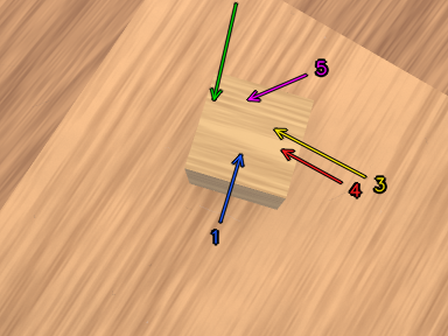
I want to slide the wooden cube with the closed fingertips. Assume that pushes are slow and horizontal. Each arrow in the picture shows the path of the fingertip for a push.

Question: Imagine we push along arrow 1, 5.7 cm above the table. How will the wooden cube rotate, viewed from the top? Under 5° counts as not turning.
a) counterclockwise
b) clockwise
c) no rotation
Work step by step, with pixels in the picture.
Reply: The push goes from [220, 221] to [240, 155].
In the picture, it goes mostly up.
The center of mass is at [247, 144]. Projected to the push's height, it's at [249, 136].
The push's line passes through the center of mass.
Pushing up, through the center of mass, slides it with almost no turn.
Answer: c
